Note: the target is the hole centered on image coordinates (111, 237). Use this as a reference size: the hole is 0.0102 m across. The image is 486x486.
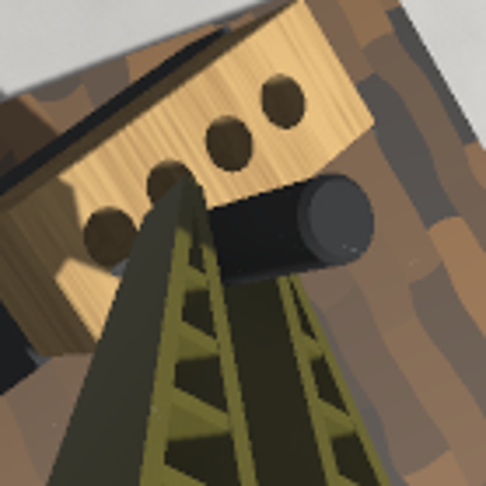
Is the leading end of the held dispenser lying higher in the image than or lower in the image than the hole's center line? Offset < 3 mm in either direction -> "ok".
Lower
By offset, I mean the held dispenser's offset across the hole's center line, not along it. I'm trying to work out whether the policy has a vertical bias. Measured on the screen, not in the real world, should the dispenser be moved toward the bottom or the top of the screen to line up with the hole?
Top
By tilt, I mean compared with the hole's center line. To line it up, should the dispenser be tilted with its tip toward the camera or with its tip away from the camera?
Tilt it 2° with its tip toward the camera.
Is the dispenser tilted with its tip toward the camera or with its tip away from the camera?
It's tilted 2° with its tip away from the camera.
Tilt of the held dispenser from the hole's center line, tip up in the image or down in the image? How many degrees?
Down, 1°
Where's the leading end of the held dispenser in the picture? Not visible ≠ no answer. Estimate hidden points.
(115, 272)
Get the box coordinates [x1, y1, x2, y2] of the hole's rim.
[83, 206, 138, 267]
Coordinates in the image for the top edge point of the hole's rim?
(104, 207)
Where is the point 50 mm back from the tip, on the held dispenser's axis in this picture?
(286, 231)
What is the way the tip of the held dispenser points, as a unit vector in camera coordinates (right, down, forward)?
[-0.46, 0.12, 0.88]
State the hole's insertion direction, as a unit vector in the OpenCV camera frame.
[-0.48, 0.11, 0.87]
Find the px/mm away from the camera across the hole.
5.4
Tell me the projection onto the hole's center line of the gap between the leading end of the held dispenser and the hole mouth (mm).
0.2 mm
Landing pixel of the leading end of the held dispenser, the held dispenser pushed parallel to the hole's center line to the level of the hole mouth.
(114, 272)
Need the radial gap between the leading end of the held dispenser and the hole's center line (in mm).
5.8 mm
